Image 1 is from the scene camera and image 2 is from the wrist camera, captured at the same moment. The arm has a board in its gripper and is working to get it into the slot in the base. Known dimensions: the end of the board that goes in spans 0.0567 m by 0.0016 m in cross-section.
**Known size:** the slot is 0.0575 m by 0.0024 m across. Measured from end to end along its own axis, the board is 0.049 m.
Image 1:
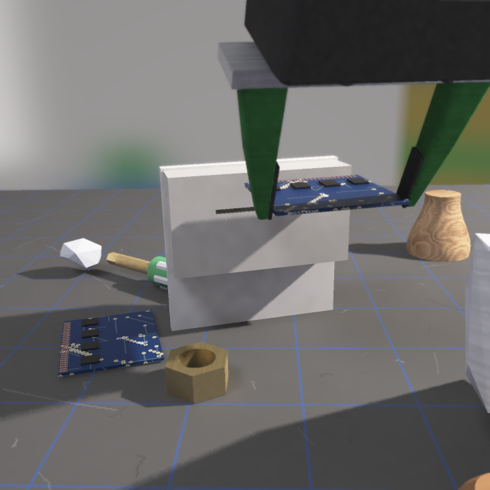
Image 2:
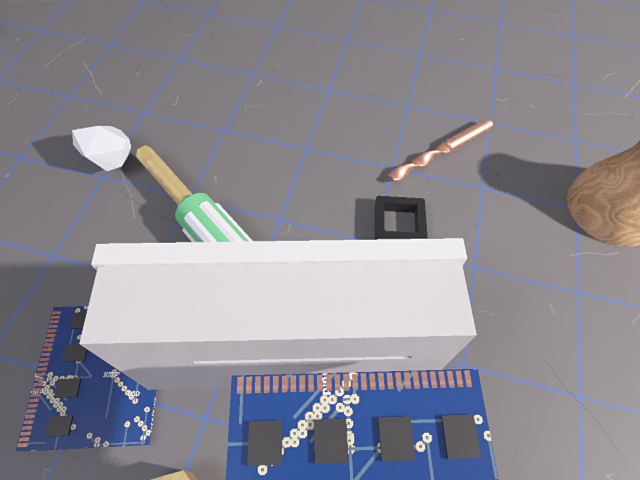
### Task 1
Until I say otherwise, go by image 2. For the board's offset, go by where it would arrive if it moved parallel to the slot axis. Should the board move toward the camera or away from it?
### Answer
away
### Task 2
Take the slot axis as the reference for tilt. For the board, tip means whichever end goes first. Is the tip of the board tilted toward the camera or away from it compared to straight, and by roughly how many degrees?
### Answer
Toward the camera, 2.4°
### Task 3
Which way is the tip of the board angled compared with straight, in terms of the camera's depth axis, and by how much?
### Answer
Toward the camera, 2.4°
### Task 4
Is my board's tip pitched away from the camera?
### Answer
No.
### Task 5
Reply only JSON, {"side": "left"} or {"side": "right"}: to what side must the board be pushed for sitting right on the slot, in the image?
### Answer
{"side": "left"}
